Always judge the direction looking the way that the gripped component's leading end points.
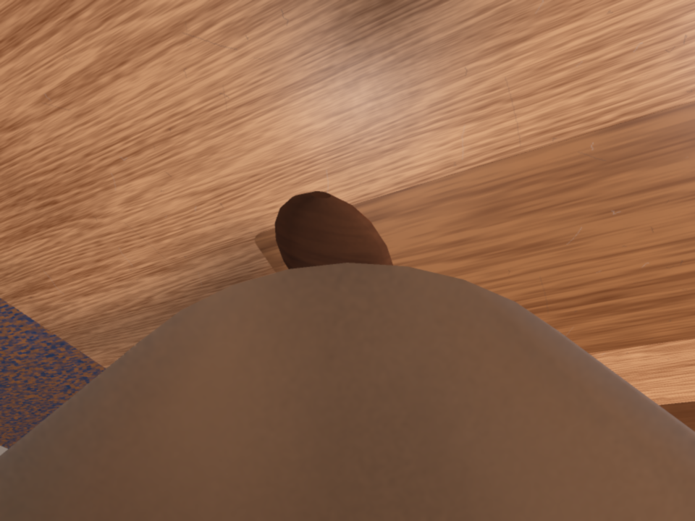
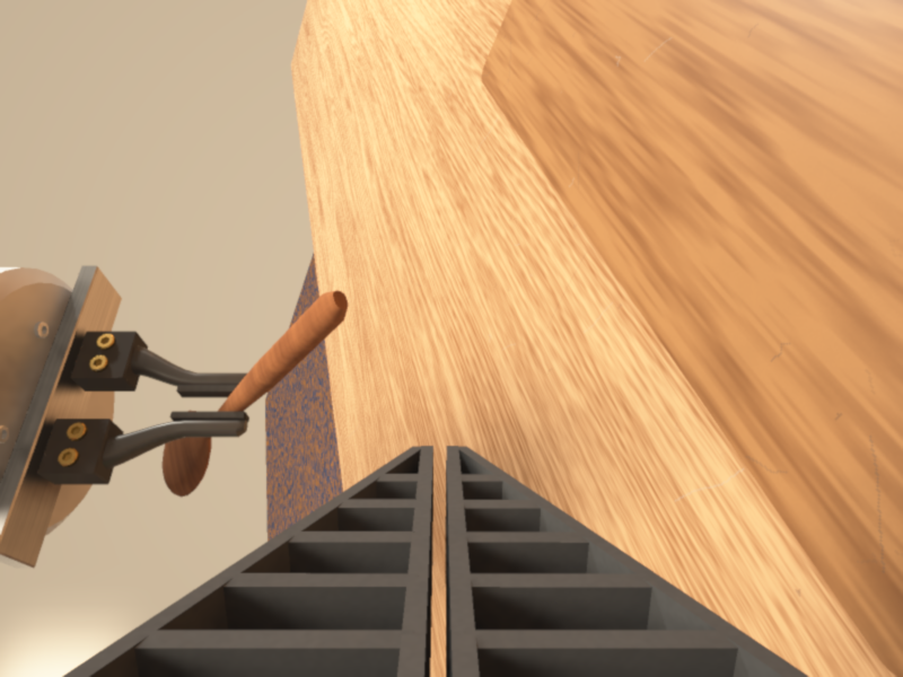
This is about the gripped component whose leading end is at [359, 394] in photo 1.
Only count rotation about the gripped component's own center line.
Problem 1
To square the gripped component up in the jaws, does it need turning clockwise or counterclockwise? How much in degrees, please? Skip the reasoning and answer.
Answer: counterclockwise, 19.8°
